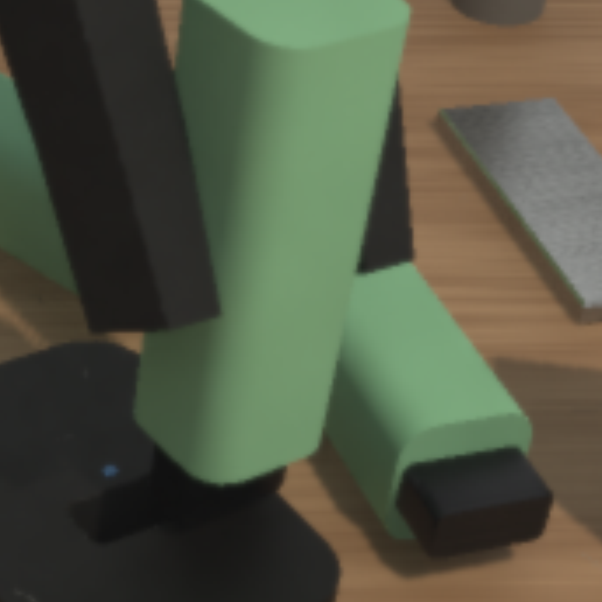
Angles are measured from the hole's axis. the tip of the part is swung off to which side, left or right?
left
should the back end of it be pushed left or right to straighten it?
left
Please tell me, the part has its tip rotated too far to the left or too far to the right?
Too far to the left.
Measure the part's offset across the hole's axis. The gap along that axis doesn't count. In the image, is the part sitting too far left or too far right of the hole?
Right
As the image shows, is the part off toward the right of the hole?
Yes
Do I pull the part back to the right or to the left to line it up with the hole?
left
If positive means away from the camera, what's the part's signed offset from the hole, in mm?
+1.7 mm
